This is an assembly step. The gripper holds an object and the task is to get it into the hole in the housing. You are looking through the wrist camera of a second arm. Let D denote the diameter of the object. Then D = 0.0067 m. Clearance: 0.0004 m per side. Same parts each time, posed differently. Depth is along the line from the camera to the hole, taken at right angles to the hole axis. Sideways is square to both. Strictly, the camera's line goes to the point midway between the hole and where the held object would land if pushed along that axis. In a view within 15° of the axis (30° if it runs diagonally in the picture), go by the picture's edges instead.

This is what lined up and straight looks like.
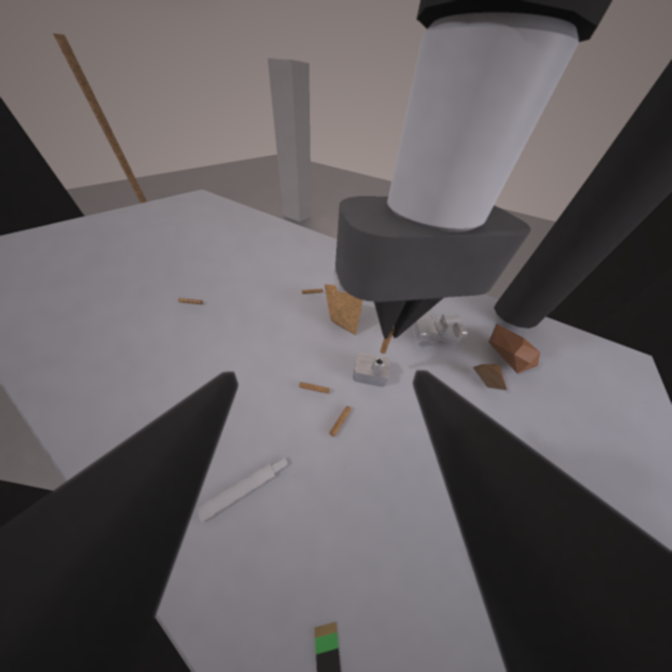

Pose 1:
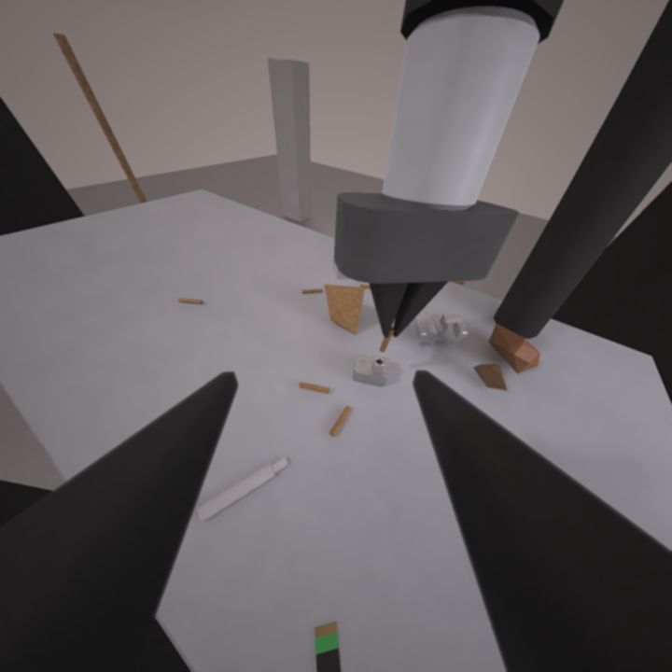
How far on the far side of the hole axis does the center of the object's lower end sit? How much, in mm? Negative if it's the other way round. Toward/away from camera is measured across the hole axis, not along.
-0.8
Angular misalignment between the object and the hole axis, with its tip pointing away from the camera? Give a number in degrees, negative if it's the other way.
3
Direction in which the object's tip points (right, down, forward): [-0.10, 0.63, 0.77]
